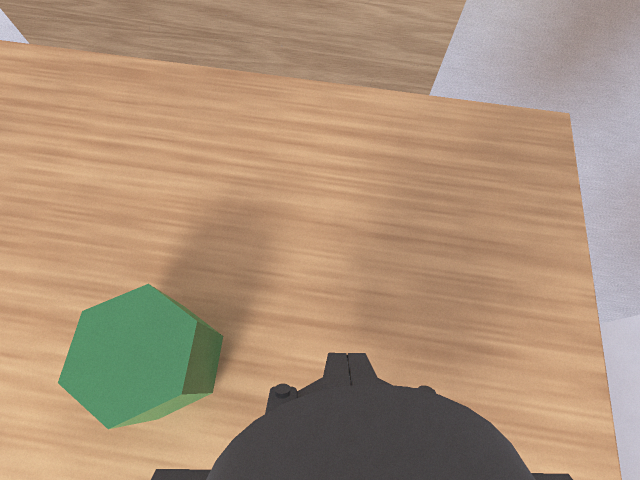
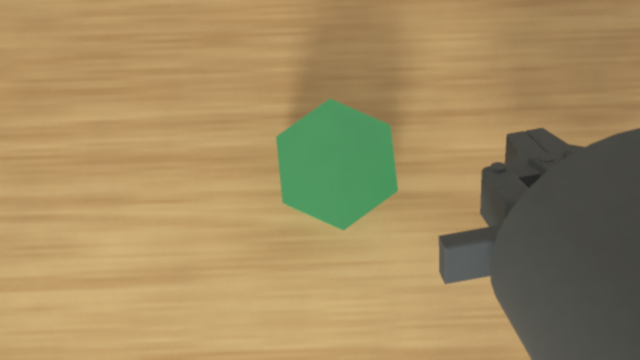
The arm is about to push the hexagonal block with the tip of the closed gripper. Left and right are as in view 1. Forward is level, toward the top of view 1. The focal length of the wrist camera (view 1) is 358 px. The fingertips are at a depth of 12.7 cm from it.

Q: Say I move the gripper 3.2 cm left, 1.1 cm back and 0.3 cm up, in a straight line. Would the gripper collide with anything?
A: No

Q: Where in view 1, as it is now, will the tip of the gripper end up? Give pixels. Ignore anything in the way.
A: (253, 406)
